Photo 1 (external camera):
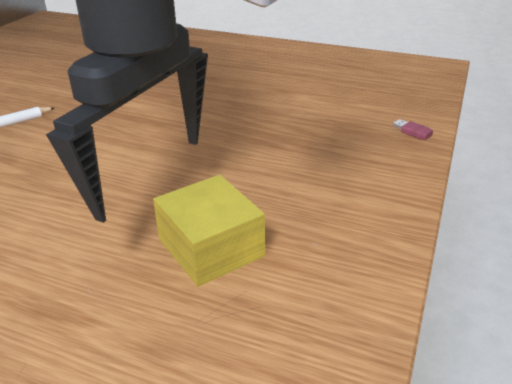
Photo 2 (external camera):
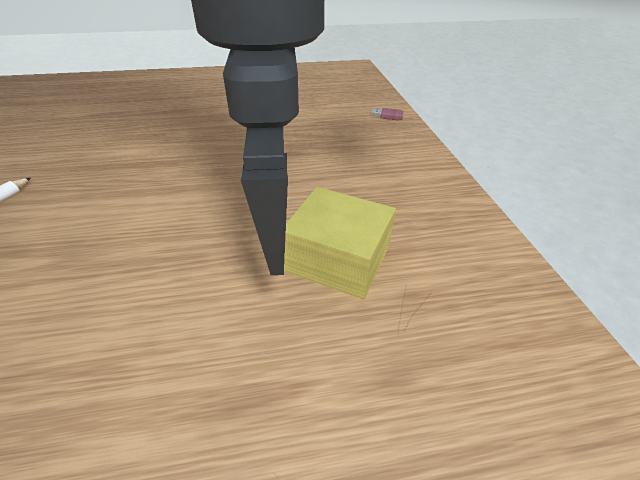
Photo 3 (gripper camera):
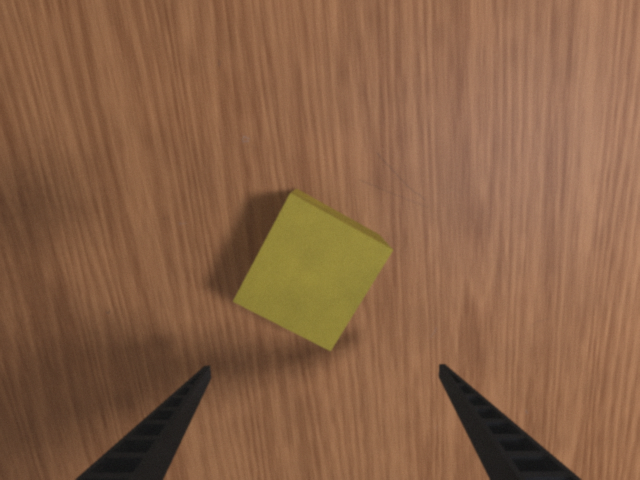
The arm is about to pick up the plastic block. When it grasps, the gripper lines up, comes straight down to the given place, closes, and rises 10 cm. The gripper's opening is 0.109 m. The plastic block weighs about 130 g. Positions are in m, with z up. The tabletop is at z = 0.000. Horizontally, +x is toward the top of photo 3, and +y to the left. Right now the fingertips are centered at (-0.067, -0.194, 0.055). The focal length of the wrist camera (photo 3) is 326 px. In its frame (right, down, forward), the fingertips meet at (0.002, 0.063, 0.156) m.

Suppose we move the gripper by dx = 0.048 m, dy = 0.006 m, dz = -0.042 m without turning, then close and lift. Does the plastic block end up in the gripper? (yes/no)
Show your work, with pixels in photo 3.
Open fingertips: (219, 253) and (409, 251)
Their height above the table: 0.013 m
Way in: clear.
The fingers overlap it by 0.026 m from their tips.
Width at the pads: 0.069 m
Once gripped, the pads press on it about 25° from head-on.
Weight: about 130 g
Center of mass: (312, 265), 0.007 m horizontally from the middle of where it's gripped
The pads can hold that.
Answer: yes

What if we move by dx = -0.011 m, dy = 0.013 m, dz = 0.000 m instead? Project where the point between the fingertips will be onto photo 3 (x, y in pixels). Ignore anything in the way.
(296, 391)

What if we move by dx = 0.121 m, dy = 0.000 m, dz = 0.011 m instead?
(325, 95)

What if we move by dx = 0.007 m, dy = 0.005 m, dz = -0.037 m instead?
(316, 322)

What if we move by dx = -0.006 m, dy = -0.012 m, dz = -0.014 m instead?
(347, 366)

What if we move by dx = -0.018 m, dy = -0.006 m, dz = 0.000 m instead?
(335, 404)

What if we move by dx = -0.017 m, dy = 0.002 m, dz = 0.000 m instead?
(319, 402)
